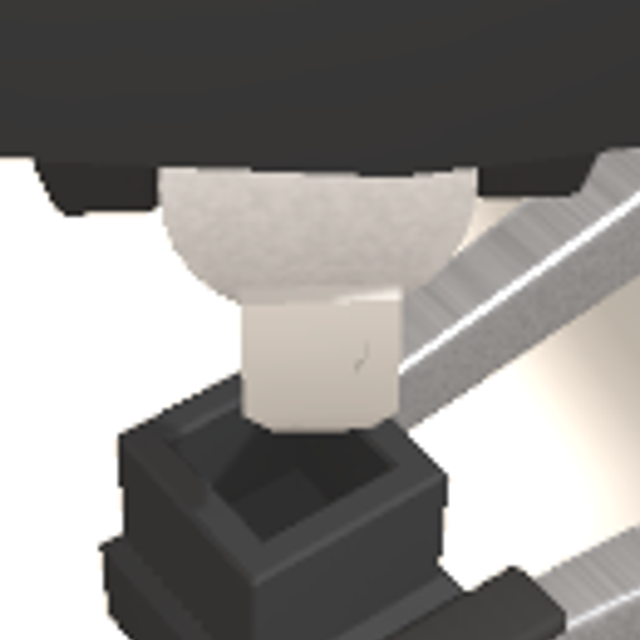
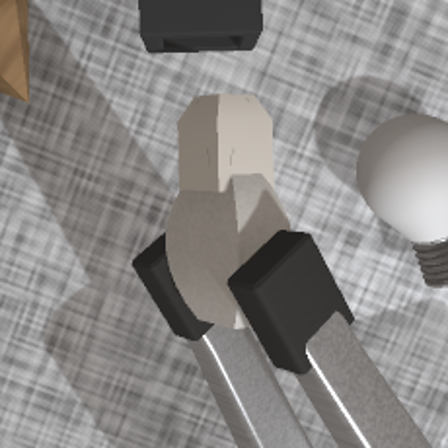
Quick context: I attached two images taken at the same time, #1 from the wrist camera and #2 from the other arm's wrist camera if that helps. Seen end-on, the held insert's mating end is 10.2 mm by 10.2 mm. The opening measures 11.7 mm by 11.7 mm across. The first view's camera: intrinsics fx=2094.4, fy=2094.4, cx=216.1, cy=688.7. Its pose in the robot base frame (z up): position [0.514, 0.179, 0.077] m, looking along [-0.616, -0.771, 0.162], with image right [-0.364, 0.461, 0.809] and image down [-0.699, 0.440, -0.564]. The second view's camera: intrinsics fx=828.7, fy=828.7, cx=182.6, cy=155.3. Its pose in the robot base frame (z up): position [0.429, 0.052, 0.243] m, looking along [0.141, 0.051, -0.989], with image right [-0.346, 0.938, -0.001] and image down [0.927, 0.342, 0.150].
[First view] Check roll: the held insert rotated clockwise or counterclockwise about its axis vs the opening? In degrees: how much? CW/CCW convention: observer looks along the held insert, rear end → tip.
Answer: 35° clockwise

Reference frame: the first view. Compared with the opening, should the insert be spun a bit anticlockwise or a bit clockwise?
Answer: anticlockwise

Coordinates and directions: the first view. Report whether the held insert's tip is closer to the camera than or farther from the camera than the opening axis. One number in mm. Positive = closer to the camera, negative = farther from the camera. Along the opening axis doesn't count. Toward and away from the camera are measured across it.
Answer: 2.0

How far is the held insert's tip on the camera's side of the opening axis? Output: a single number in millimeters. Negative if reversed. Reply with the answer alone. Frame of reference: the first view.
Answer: 2.0

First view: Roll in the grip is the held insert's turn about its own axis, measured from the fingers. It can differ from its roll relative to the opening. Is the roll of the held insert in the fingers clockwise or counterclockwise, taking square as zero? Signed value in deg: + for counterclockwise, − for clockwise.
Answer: 0

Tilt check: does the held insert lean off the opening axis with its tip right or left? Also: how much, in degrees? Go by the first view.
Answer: 2° right
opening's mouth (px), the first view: [280, 451]
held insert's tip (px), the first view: [320, 395]
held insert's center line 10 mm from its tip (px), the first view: [318, 291]
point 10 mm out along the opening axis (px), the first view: [280, 355]
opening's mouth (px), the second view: [200, 43]
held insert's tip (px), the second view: [223, 95]
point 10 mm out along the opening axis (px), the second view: [202, 109]
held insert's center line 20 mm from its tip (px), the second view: [226, 227]
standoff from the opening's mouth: 8.1 mm
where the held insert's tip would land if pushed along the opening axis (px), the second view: [222, 42]
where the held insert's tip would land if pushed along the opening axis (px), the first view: [318, 472]
